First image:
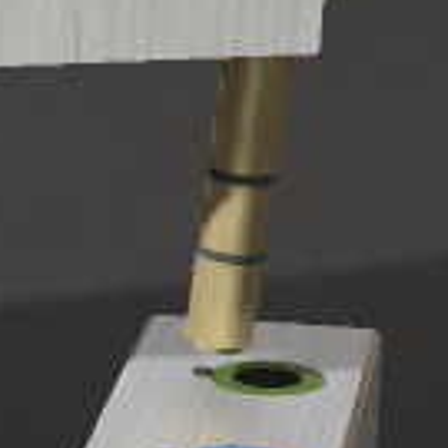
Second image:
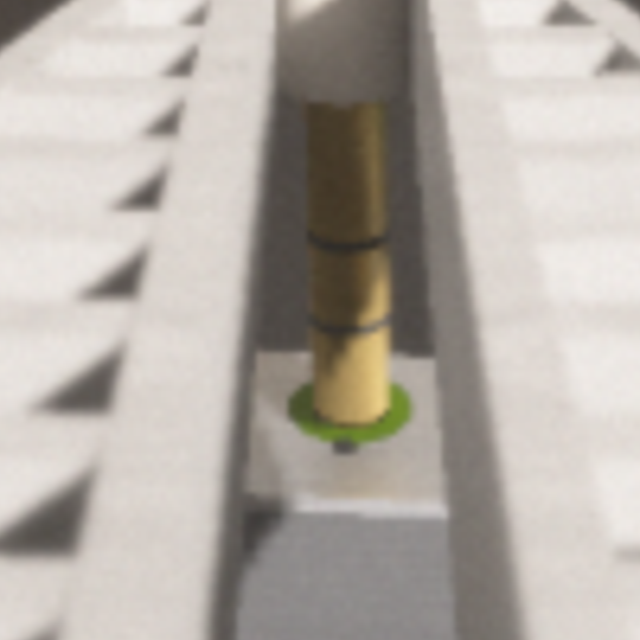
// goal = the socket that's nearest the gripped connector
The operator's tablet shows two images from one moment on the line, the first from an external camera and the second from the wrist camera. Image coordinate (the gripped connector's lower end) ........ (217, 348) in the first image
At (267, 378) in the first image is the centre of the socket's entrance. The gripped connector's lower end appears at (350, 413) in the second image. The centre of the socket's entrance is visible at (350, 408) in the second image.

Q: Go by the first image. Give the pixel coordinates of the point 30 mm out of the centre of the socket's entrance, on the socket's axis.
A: (279, 65)
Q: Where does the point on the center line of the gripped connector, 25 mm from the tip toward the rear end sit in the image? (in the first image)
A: (253, 88)
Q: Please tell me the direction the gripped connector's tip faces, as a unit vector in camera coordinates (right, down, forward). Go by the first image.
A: [-0.12, 0.96, 0.24]
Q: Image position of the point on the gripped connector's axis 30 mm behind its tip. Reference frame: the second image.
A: (345, 80)
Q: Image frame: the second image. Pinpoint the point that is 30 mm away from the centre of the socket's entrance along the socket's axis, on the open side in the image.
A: (350, 100)
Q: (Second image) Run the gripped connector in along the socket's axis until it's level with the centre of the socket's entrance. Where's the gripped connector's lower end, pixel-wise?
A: (350, 439)
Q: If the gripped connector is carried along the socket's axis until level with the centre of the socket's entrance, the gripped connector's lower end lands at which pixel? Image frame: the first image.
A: (216, 376)
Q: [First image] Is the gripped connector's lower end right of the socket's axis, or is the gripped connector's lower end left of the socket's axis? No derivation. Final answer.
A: Left
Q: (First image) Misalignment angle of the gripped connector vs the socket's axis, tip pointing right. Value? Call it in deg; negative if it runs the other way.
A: -5.5
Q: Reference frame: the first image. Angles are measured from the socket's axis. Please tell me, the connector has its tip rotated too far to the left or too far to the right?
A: Too far to the left.
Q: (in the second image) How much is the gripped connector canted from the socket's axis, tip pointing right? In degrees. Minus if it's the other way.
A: 0.9
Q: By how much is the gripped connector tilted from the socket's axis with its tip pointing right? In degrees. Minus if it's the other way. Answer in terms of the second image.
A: 0.9
